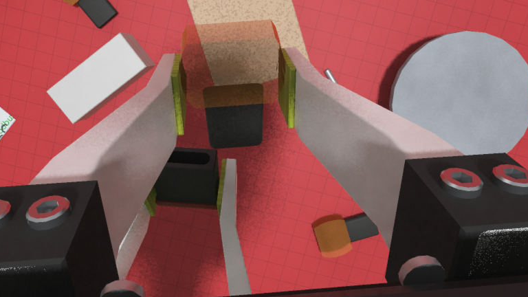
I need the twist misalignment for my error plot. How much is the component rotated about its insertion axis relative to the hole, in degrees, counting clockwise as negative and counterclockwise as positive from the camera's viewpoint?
9°
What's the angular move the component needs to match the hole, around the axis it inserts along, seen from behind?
9 degrees clockwise
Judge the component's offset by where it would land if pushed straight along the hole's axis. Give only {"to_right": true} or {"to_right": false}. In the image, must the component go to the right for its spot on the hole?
{"to_right": false}
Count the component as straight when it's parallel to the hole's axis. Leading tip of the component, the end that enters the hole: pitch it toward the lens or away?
Away
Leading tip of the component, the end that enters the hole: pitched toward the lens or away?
Toward the lens
